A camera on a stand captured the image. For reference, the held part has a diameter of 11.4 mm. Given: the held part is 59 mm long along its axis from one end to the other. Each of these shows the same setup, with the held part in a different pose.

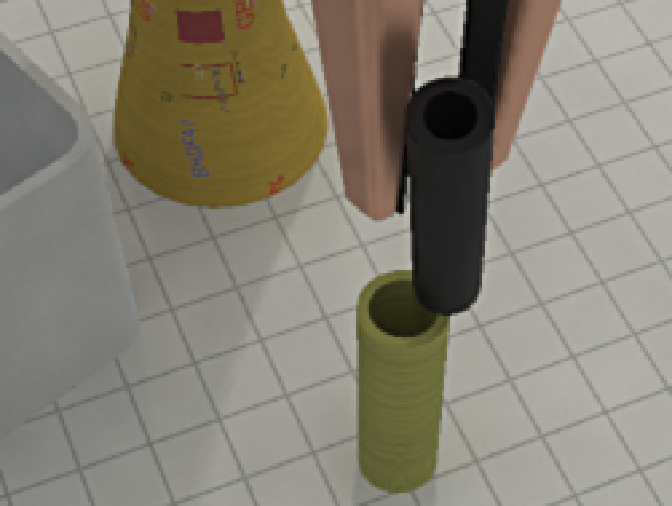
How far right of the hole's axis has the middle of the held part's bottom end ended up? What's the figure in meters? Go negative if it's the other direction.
+0.007

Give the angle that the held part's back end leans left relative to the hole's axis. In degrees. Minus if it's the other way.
+2

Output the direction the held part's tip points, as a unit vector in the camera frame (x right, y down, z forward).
[0.02, 0.28, 0.96]

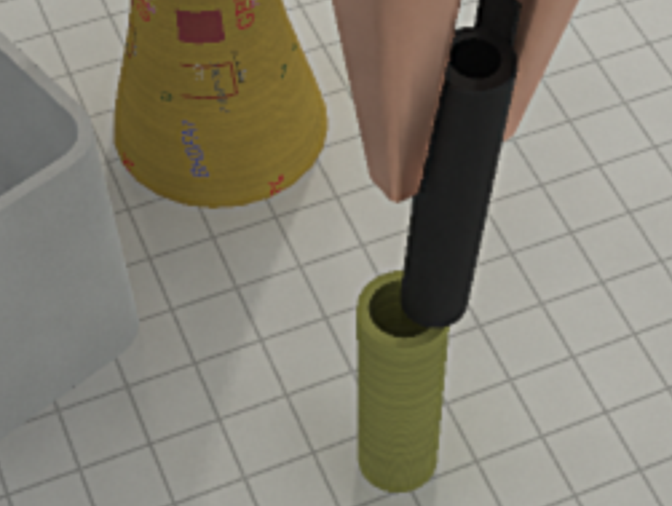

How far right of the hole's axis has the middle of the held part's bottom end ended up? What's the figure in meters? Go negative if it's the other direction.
+0.005

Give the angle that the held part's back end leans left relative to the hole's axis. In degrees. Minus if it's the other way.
-3

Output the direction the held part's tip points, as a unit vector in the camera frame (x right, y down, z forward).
[-0.07, 0.46, 0.88]

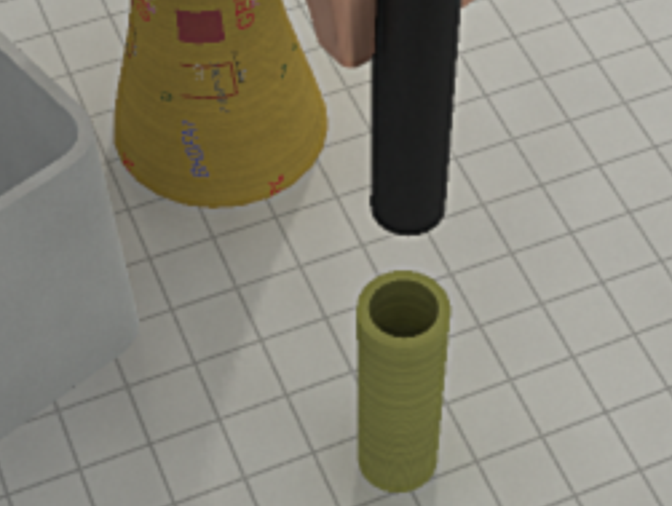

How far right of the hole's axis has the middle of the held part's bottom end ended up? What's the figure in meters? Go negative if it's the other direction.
0.000

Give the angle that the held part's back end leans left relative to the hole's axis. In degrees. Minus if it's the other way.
0

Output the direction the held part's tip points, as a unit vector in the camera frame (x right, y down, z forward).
[-0.02, 0.51, 0.86]

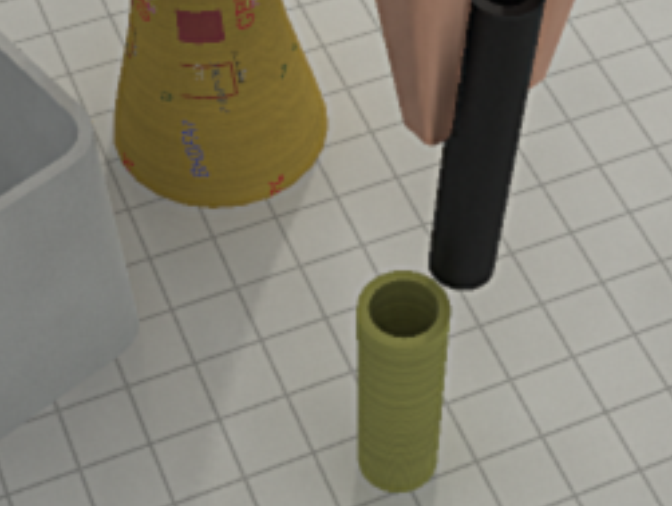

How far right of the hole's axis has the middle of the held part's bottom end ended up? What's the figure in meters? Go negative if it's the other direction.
+0.009

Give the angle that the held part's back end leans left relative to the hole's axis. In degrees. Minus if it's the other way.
-2

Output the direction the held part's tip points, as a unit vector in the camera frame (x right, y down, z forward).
[-0.07, 0.55, 0.83]

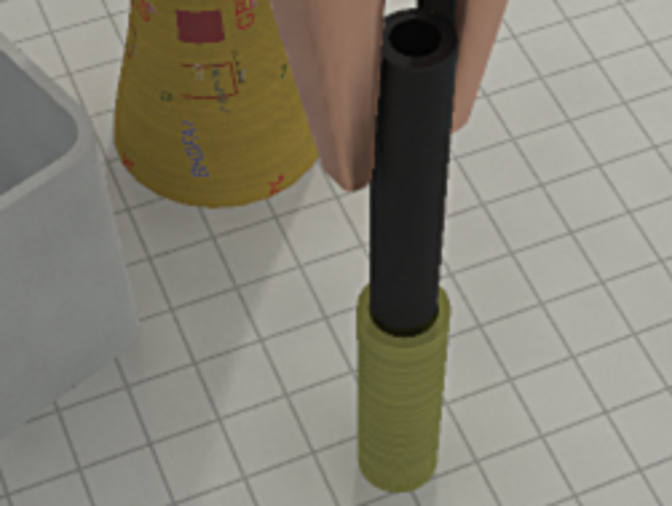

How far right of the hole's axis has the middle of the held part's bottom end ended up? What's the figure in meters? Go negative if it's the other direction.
0.000

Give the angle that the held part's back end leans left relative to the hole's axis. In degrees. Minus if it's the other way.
0

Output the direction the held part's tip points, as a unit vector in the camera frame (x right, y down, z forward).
[-0.02, 0.51, 0.86]

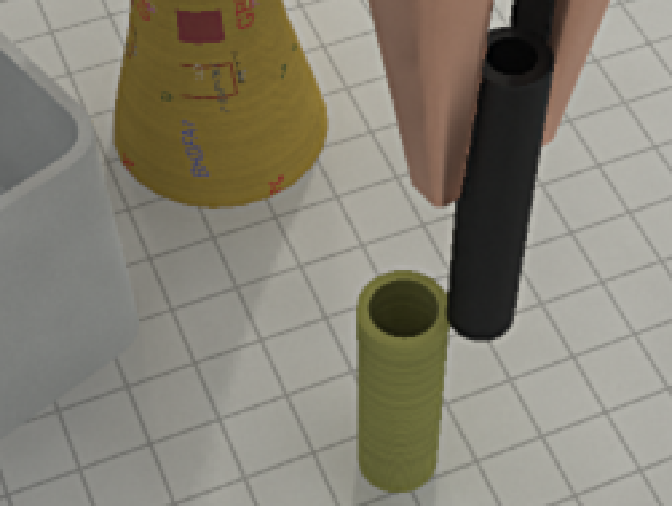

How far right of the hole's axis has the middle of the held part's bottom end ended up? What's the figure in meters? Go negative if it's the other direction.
+0.013

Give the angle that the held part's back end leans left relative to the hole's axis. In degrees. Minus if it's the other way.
0

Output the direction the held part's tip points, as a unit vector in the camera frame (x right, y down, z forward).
[-0.02, 0.51, 0.86]

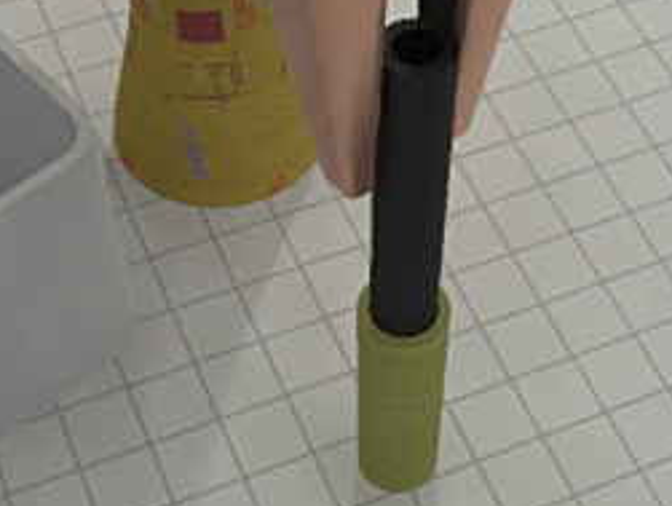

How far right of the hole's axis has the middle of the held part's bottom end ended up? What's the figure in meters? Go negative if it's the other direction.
0.000

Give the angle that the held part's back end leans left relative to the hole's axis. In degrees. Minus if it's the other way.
0

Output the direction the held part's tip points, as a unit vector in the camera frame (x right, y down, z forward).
[-0.03, 0.51, 0.86]

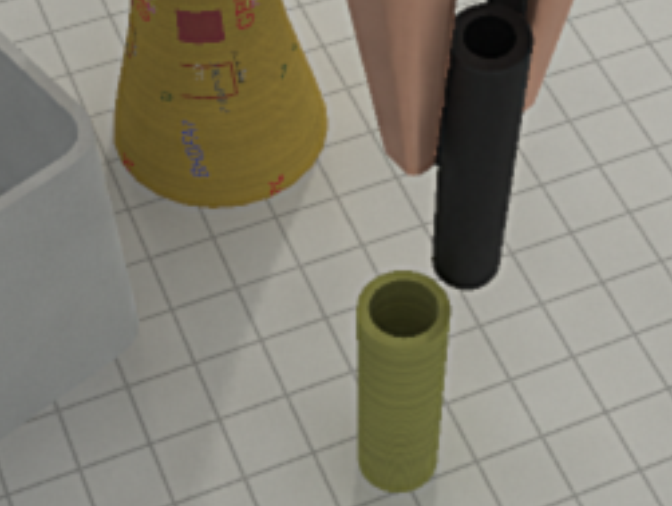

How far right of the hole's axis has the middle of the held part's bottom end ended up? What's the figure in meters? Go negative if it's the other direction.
+0.010

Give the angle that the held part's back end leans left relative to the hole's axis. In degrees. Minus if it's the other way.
0

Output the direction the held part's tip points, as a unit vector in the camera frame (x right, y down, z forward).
[-0.01, 0.39, 0.92]
